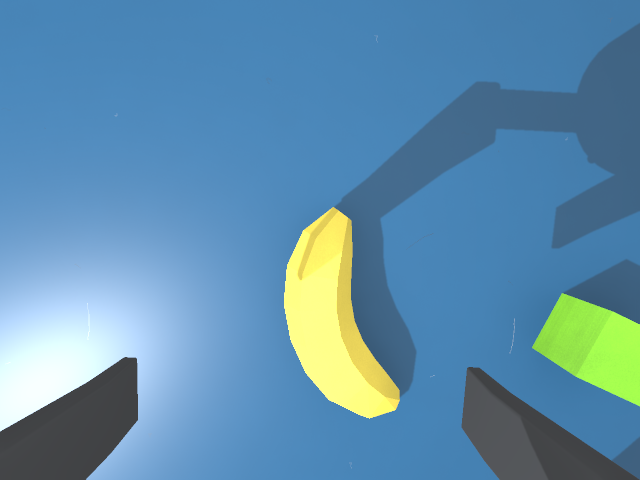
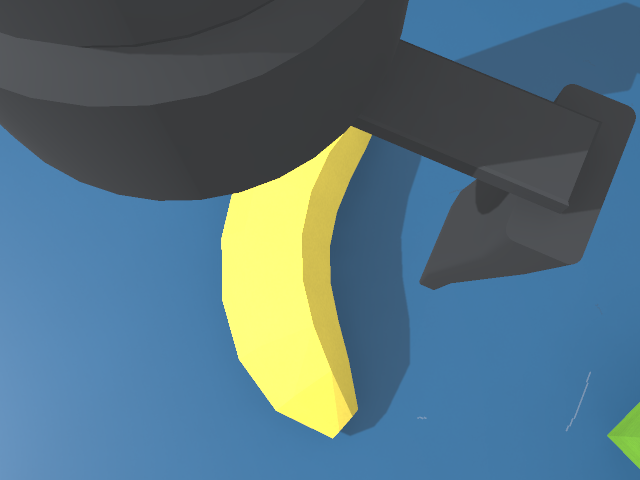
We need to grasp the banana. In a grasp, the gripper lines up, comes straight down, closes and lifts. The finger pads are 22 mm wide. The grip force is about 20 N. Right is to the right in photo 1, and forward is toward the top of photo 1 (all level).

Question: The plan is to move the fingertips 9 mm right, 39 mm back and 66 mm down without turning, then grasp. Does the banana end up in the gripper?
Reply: No.

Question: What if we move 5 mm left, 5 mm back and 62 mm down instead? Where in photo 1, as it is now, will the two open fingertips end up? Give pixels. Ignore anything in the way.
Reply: [189, 332] and [401, 338]

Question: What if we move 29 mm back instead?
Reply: [142, 471] and [460, 477]

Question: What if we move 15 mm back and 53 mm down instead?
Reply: [194, 359] and [415, 366]

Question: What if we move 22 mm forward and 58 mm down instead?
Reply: [194, 283] and [414, 291]

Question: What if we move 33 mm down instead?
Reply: [176, 347] and [430, 354]

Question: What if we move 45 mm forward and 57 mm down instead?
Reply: [191, 236] and [416, 245]
